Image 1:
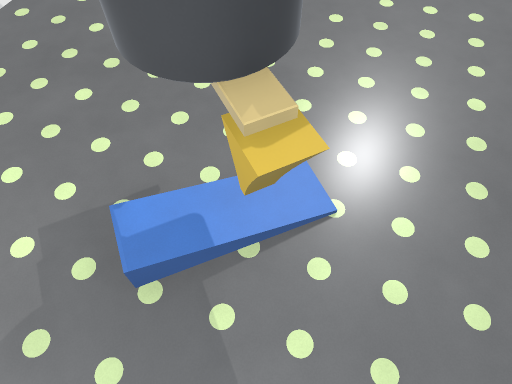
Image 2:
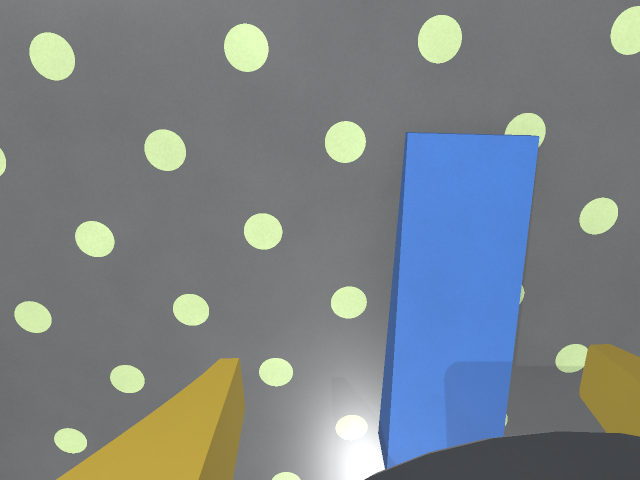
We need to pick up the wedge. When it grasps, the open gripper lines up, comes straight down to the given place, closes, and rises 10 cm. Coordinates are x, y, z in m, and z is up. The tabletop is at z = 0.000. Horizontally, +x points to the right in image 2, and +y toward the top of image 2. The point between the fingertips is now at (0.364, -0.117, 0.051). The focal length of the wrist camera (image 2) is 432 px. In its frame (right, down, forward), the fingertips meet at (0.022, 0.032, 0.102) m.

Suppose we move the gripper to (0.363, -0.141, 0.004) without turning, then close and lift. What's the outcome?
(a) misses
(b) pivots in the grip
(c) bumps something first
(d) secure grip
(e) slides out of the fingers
c

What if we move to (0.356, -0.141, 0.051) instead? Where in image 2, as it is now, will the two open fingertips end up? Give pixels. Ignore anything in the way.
(215, 461) and (531, 448)

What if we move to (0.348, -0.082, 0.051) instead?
(156, 245) and (543, 231)

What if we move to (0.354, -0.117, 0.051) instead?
(200, 383) and (541, 369)

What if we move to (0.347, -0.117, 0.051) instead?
(169, 383) and (512, 370)
